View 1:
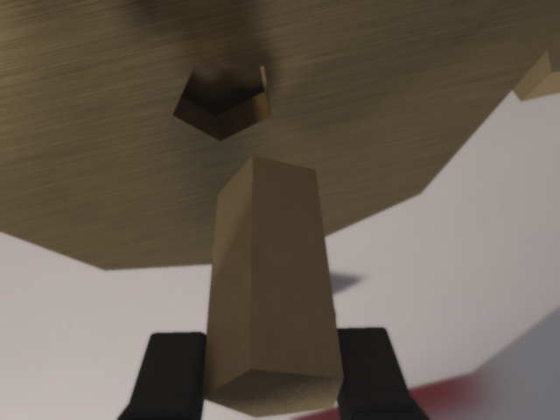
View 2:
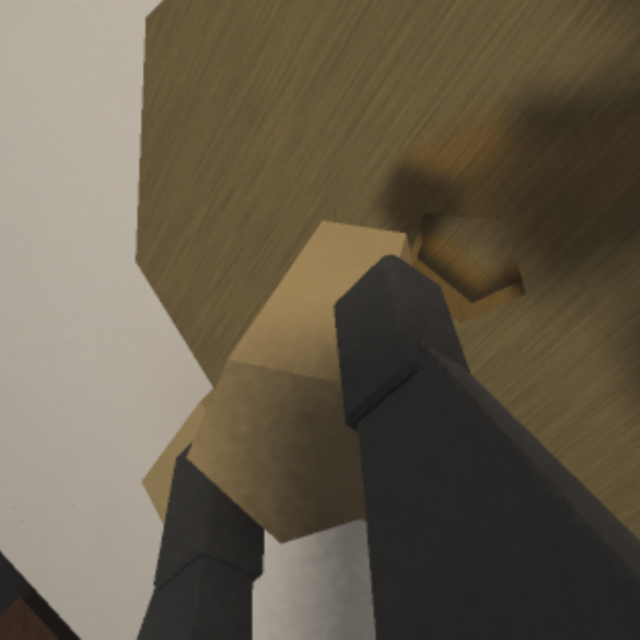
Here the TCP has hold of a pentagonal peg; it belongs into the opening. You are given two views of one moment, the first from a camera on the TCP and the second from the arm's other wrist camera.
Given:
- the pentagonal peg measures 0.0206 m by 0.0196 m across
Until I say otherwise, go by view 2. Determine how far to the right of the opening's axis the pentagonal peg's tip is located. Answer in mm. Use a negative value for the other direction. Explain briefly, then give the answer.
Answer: Tip at (358, 280), opening at (462, 266)
Gap along the axis ≈ 16.3 mm
Pushed straight in, it lands at (393, 240)
Its miss has a component of 71.1 px to the left
Scale that way ≈ 5.77 px/mm
Offset = 71.1 / 5.77 = 12.3 mm
=> -12.3
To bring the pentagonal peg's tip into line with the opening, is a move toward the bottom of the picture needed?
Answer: yes
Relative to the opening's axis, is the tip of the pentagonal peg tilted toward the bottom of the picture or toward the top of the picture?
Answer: down
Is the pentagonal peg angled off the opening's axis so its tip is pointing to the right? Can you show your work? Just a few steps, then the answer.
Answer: Tip at (358, 280)
30 mm back along its center line: (312, 391)
If it were straight, that would be at (258, 392)
The difference has a component of 54.1 px to the right
At about 8.25 px/mm, that's 54.1 / 8.25 = 6.6 mm
Its rear end leans asin(6.6 / 30) = 13° that way, so its tip points to the left
=> no
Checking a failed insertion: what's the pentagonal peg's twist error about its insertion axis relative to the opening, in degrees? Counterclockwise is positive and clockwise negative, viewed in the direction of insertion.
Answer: -7°
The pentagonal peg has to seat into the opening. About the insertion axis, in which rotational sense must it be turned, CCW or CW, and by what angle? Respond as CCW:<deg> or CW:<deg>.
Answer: CCW:7
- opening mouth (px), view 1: (225, 102)
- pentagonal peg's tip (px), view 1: (270, 193)
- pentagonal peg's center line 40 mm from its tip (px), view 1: (276, 394)
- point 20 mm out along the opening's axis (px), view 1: (242, 178)
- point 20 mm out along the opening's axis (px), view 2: (428, 323)
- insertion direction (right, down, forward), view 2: [0.45, -0.30, 0.84]
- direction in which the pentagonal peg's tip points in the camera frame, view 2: [0.25, -0.26, 0.93]
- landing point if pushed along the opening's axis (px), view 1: (255, 136)
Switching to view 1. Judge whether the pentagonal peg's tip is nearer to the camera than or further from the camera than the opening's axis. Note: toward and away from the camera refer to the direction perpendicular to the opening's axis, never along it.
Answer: further
